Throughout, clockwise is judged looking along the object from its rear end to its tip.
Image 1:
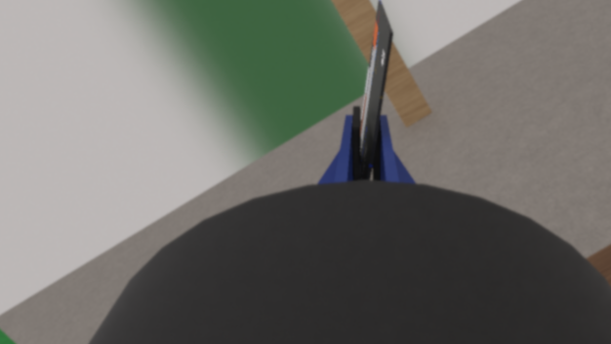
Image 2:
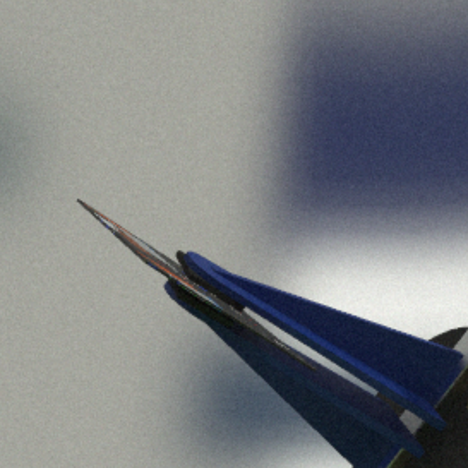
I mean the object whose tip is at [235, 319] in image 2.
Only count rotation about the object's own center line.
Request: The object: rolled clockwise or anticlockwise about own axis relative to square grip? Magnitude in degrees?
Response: anticlockwise, 2°
